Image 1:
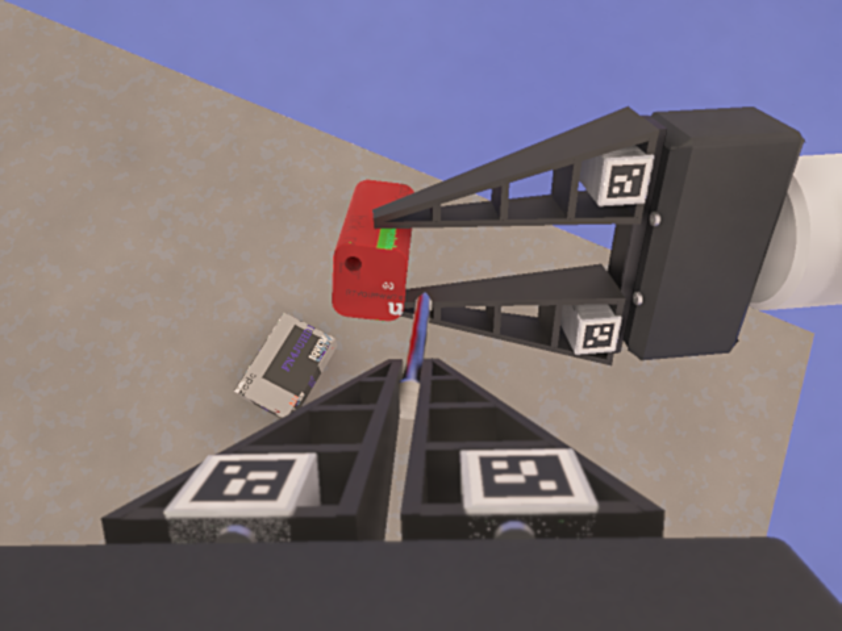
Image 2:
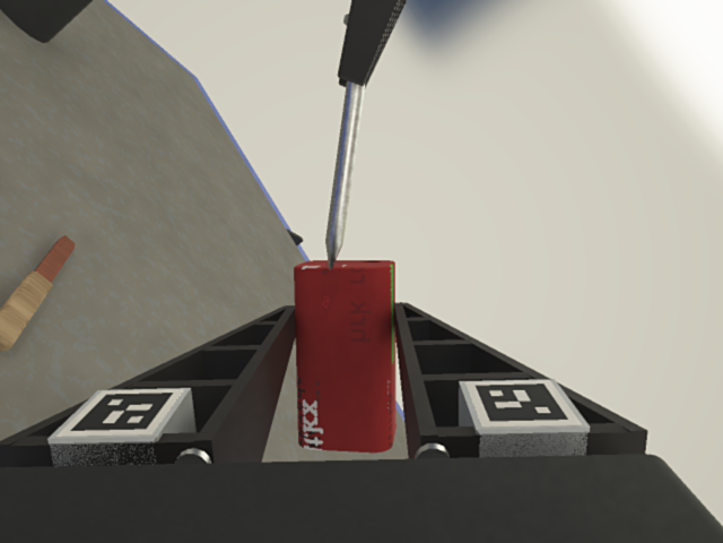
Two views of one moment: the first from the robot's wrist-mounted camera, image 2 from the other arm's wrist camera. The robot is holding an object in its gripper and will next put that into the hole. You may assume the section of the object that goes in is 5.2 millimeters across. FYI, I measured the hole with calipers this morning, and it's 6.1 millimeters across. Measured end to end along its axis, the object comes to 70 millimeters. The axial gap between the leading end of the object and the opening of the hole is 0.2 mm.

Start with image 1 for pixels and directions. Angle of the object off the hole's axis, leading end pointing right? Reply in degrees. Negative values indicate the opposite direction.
3
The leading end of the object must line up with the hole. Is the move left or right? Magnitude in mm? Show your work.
Leading end at (425, 293), hole at (353, 264)
Gap along the axis ≈ 0.2 mm
Pushed straight in, it lands at (425, 293)
Its miss has a component of 75.6 px right
Scale that way ≈ 2.85 px/mm
Offset = 75.6 / 2.85 = 26.5 mm
Answer: 26.5 mm left
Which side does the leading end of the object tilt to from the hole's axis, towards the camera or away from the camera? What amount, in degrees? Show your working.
If it were straight, the object would be seen about 32° from end-on
It's seen about 23° from end-on
Its back end leans 32 - 23 = 9° towards the camera, so its leading end points away from the camera
Answer: 9 deg away
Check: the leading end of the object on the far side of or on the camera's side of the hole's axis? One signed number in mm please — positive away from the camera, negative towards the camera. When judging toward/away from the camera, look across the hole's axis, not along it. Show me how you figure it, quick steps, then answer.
Image 1: leading end at (425, 293), hole at (353, 264)
Image 2: leading end at (330, 269), hole at (371, 261)
Let g be the gap along the axis, d the offset away from image 1's camera, and s the offset to the right in image 1
s ≈ 26.5 mm
In image 1 it looks 3.5 mm out along the axis: 0.5 g + 0.86 d - 0.1 s = 3.5
In image 2 it looks -2.1 mm out along the axis: 1.0 g + 0.02 d - 0.09 s = -2.1
Solving: g = 0.1 mm, d = 7.1 mm
Answer: 7.1
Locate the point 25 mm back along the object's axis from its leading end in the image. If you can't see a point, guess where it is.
(420, 324)
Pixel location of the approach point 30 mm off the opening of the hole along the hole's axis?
(340, 311)
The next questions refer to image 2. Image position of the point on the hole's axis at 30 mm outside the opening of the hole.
(370, 170)
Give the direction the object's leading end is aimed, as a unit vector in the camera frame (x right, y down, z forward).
[-0.14, 0.99, 0.09]
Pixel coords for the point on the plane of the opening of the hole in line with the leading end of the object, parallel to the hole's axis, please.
(330, 270)
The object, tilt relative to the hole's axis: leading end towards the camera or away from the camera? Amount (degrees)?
1 deg towards
